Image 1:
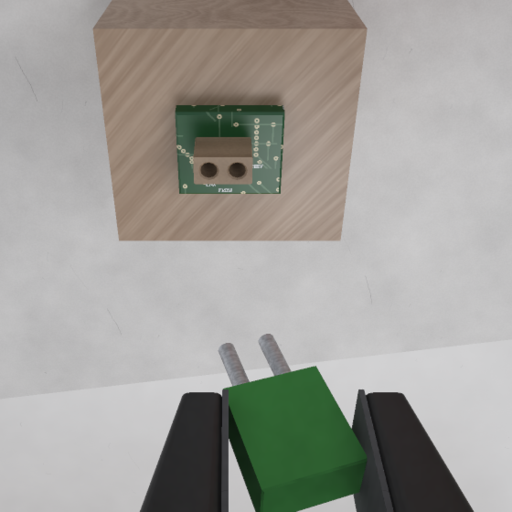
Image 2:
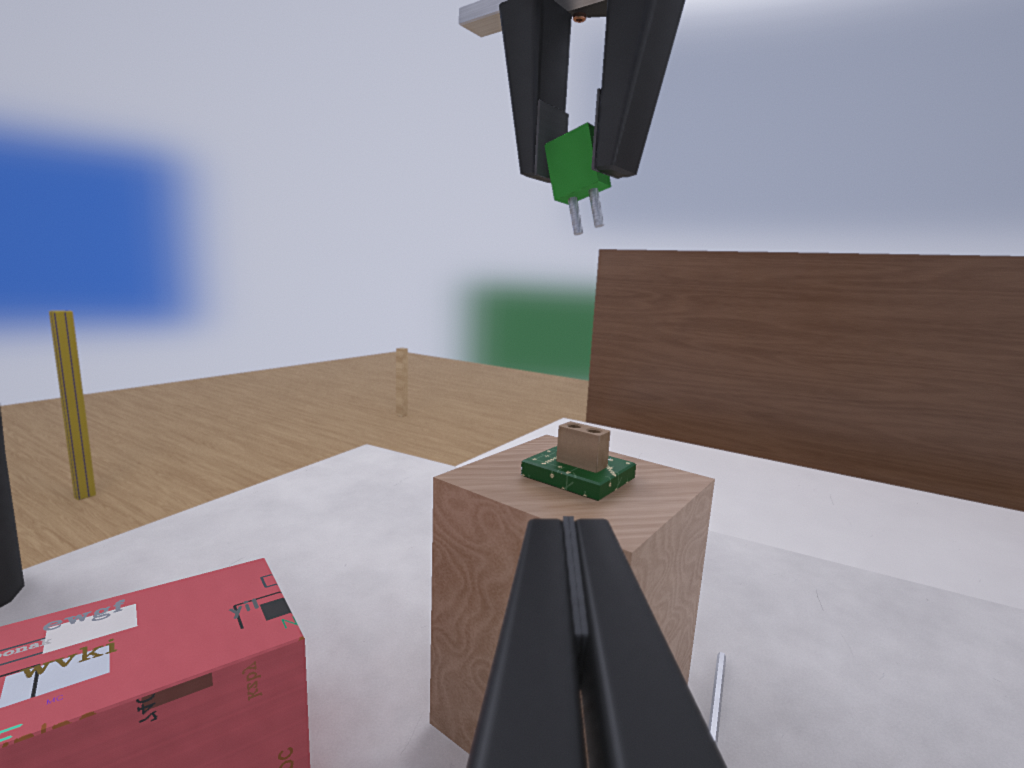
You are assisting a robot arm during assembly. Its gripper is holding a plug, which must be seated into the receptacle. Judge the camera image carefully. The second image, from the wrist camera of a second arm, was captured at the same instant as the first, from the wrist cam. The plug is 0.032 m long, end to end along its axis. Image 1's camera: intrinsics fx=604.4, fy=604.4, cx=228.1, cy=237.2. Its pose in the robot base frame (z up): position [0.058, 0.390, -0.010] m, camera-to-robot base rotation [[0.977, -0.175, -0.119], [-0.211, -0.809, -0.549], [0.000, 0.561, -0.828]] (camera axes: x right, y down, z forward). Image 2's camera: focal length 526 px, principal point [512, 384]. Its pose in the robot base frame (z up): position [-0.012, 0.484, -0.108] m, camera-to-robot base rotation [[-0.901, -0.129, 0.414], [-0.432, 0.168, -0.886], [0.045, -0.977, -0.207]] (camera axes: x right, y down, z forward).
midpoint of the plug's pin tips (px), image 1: [246, 344]
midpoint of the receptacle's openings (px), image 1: [223, 170]
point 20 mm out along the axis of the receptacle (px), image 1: [222, 208]
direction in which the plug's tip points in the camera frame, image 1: [-0.30, -0.57, 0.76]
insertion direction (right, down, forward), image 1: [0.00, -0.56, 0.83]
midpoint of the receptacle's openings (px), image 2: [584, 428]
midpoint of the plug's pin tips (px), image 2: [588, 230]
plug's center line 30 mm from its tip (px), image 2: [573, 141]
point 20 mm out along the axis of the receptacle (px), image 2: [588, 372]
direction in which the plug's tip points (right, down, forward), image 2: [0.17, 0.99, -0.01]
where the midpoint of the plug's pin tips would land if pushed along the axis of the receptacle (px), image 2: [574, 424]
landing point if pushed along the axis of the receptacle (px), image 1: [240, 176]

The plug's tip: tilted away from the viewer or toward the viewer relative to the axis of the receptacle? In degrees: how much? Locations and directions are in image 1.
toward, 3°

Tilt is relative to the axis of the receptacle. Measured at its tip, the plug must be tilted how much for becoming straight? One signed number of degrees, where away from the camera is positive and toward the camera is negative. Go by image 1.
+3°

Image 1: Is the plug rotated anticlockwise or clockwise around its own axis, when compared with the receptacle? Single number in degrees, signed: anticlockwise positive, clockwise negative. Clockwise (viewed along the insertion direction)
0

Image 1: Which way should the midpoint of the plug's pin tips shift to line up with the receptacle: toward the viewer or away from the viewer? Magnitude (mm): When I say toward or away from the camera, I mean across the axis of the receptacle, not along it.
toward, 1.8 mm

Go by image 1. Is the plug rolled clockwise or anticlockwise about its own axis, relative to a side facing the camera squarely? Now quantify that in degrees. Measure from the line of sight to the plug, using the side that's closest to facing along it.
clockwise, 18°

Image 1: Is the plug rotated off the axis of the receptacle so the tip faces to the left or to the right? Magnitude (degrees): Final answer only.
left, 18°

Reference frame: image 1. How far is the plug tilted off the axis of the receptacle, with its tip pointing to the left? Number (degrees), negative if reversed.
18
